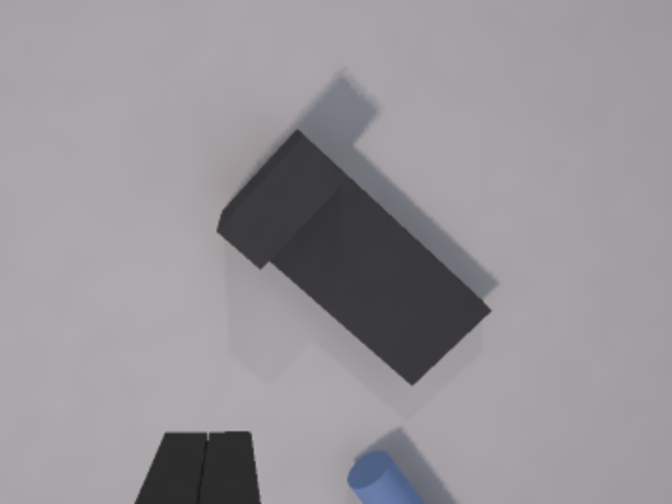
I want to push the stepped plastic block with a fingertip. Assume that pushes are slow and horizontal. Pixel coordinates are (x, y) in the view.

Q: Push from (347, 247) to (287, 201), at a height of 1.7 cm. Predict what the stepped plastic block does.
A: It slides along with almost no turn.
